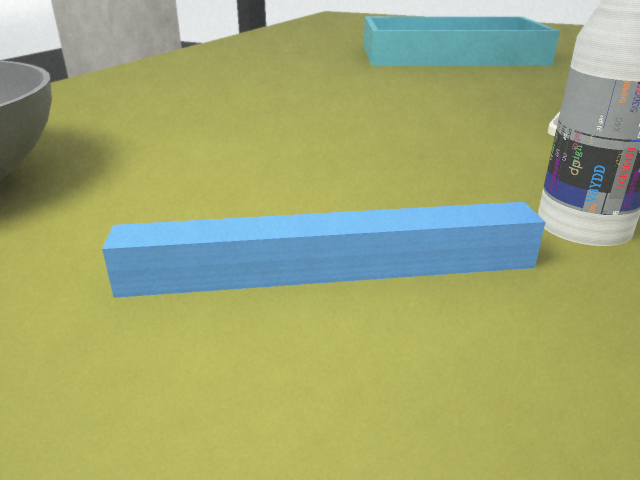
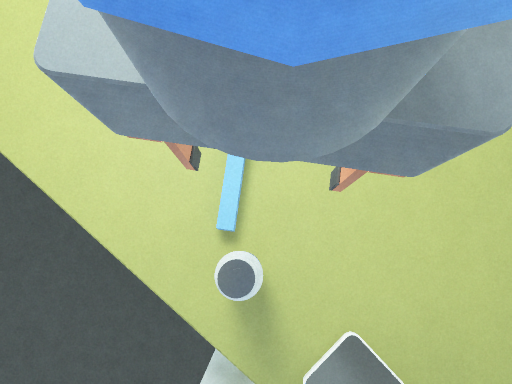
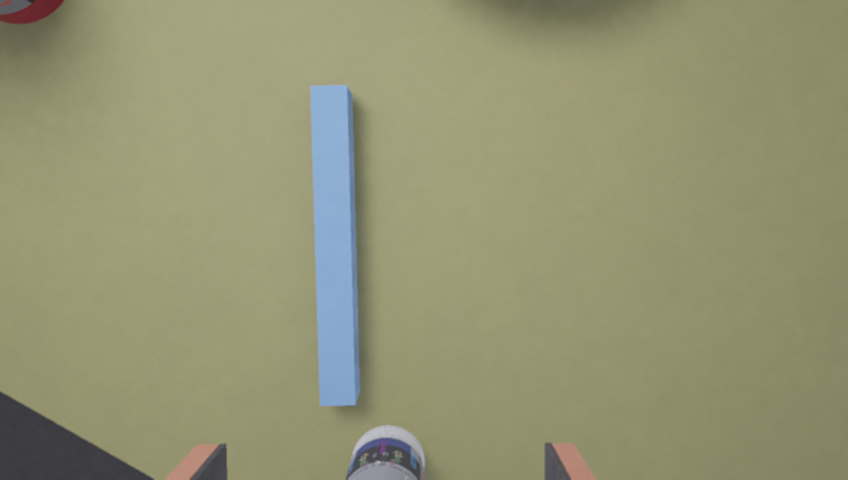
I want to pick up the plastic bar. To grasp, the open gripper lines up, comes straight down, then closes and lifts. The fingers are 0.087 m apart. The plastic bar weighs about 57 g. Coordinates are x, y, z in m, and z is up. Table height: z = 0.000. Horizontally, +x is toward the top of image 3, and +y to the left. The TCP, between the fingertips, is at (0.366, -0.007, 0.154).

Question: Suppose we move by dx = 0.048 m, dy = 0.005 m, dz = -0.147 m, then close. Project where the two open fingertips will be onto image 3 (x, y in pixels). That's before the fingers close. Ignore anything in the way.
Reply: (314, 247) and (475, 247)

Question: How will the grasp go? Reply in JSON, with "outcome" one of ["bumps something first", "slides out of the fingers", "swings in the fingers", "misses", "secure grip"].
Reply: {"outcome": "secure grip"}

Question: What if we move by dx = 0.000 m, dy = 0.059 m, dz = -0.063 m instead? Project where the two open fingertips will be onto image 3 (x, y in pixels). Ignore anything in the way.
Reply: (134, 388) and (357, 387)
